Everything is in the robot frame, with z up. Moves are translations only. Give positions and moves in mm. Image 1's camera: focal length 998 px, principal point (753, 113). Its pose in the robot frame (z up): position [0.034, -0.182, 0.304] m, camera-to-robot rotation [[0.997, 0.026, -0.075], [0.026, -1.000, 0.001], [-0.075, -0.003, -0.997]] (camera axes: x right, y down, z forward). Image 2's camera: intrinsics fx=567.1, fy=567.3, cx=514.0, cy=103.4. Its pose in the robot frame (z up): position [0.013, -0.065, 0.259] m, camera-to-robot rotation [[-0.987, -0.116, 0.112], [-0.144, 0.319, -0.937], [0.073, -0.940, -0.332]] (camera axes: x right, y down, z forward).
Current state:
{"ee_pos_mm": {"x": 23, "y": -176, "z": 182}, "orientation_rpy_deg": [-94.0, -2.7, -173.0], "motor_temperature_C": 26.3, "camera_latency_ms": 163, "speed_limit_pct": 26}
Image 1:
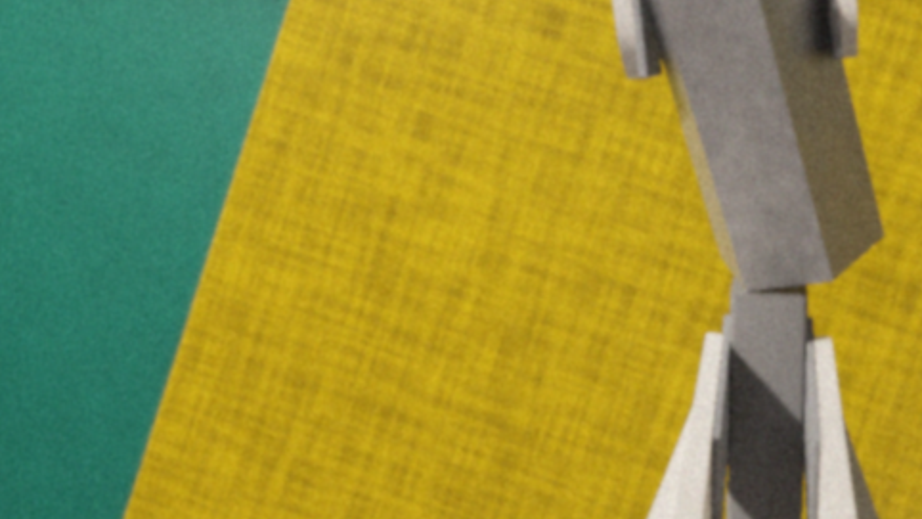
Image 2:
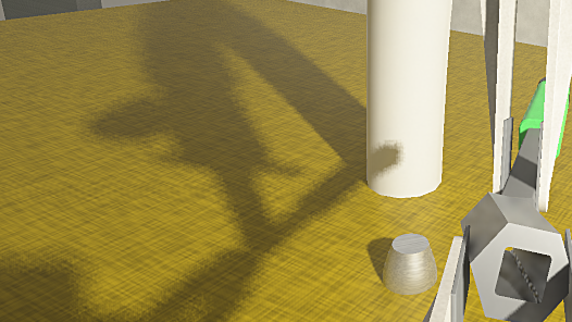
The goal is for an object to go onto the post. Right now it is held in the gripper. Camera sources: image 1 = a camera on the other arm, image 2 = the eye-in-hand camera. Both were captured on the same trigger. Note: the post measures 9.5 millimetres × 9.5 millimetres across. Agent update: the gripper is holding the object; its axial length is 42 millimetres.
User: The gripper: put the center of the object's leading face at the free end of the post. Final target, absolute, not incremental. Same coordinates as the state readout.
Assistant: {"x": 19, "y": -180, "z": 186}
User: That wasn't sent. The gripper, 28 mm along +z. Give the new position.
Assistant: {"x": 23, "y": -176, "z": 210}
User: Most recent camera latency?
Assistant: 163 ms
